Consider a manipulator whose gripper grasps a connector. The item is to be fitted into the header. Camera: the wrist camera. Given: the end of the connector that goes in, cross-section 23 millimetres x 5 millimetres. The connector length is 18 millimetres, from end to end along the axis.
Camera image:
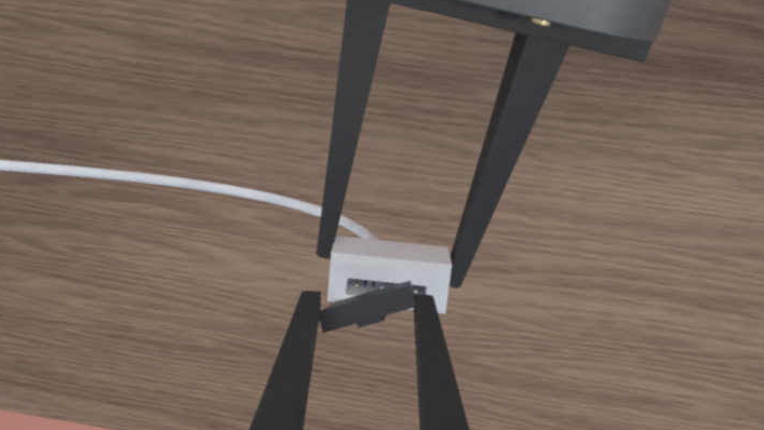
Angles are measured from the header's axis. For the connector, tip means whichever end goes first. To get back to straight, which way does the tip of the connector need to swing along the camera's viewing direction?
Toward the camera

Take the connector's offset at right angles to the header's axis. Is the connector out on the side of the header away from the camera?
No

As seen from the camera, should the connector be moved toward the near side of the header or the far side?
far

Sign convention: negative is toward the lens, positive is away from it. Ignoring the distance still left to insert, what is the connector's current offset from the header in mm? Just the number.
-1

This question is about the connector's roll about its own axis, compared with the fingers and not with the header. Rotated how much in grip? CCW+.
+18°

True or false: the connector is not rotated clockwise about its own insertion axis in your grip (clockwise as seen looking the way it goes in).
True

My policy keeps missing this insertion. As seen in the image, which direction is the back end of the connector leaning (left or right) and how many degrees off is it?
Left, 5 degrees

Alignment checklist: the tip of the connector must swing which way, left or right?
left

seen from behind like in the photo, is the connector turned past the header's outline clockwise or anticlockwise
anticlockwise

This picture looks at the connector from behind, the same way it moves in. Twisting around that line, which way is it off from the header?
Counterclockwise.

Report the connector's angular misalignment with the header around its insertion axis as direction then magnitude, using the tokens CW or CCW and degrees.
CCW 23

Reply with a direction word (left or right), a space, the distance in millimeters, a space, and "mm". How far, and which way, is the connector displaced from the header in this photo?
left 3 mm

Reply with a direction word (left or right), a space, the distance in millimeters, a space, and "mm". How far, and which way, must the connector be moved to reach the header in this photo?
right 3 mm
